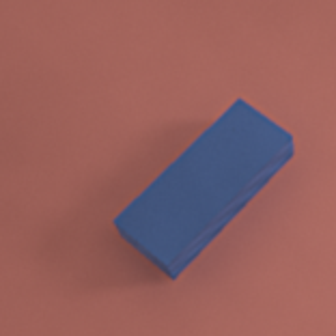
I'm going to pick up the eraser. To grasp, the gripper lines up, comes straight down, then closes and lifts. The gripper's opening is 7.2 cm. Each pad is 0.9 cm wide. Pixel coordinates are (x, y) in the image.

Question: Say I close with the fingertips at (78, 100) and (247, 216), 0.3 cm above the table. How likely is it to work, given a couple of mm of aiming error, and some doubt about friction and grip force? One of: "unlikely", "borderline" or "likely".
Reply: likely
